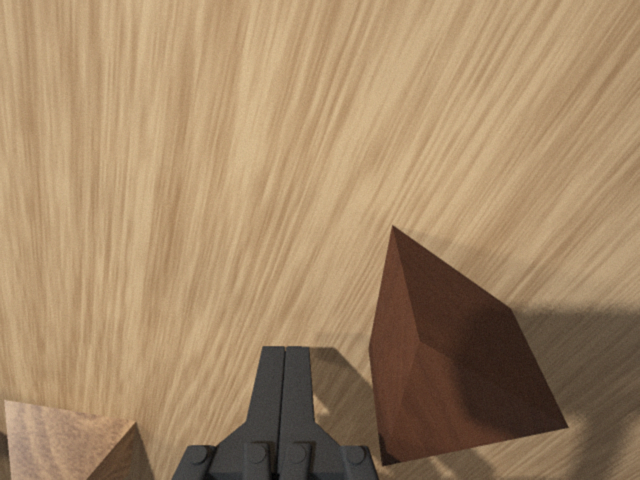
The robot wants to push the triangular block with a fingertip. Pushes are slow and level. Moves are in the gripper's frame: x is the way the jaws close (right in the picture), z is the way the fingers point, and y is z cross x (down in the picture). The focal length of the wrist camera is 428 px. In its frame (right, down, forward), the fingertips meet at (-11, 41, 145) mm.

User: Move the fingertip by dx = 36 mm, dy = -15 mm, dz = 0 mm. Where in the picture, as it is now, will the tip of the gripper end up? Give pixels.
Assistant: (399, 330)

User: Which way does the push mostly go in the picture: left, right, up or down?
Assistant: right

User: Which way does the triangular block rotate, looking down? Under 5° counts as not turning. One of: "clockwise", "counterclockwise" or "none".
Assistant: none

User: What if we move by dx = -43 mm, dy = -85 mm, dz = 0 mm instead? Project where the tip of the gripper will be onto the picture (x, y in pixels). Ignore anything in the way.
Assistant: (72, 114)

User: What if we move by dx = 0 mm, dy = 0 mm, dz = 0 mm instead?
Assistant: (286, 360)
